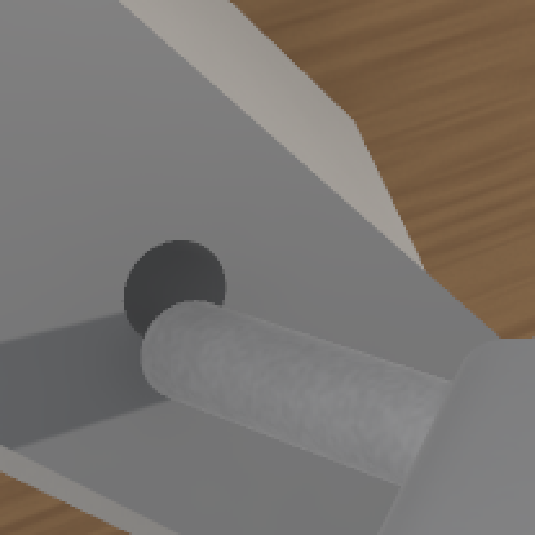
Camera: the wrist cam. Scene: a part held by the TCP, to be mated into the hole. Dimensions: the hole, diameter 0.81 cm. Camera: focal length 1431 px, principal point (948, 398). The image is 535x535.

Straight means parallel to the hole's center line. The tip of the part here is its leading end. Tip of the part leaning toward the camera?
No
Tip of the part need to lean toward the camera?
Yes
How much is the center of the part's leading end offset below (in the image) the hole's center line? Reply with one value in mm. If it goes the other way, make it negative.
3.6
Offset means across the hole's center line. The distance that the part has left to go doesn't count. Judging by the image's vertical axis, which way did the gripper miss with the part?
Down
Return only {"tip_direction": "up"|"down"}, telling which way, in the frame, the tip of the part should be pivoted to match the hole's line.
{"tip_direction": "up"}
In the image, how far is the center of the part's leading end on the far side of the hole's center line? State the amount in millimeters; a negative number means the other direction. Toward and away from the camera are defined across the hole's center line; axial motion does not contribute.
2.4
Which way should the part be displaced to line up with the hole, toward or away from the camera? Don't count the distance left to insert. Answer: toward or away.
toward
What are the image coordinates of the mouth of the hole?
(176, 292)
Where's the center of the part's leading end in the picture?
(184, 348)
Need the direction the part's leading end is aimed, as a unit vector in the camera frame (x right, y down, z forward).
[-0.86, -0.23, 0.46]
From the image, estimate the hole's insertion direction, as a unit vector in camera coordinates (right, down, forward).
[-0.86, -0.27, 0.43]
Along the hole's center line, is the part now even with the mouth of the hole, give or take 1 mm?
yes
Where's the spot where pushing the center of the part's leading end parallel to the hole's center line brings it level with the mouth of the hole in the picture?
(181, 347)
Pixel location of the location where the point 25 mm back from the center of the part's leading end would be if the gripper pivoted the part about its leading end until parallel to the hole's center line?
(415, 442)
